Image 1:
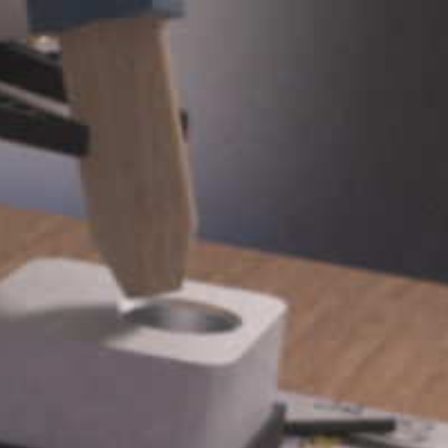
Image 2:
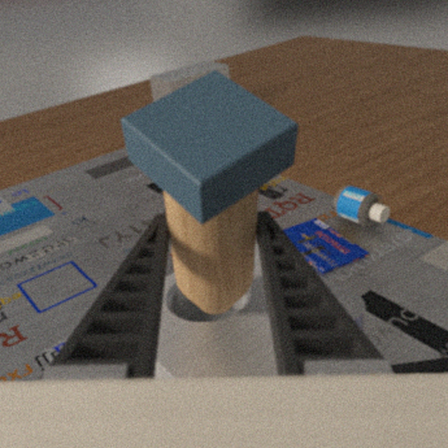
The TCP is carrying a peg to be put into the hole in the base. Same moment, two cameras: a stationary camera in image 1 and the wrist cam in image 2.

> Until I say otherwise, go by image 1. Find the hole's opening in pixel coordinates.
(179, 315)
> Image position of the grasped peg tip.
(154, 295)
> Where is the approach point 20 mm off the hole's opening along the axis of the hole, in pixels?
(187, 242)
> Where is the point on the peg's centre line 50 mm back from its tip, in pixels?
(123, 108)
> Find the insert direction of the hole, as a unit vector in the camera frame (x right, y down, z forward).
[-0.11, 0.92, 0.38]
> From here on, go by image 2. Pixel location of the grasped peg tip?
(215, 297)
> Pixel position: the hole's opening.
(208, 294)
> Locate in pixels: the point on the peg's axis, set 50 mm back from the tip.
(212, 212)
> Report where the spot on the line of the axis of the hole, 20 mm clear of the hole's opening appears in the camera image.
(202, 252)
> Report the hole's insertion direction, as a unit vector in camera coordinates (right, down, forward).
[0.12, 0.87, 0.48]
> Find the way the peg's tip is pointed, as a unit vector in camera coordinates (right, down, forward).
[0.04, 0.64, 0.77]
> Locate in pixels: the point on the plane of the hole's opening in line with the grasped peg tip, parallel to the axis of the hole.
(216, 305)
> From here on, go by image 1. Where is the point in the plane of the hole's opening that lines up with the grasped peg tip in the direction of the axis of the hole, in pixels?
(152, 308)
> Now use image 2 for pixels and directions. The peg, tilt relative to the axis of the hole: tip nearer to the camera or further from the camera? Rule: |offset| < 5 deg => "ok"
further
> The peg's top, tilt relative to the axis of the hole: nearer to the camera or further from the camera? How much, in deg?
nearer, 21 deg
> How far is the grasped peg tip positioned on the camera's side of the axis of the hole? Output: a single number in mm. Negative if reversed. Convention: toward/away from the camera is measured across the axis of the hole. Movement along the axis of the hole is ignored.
7.6
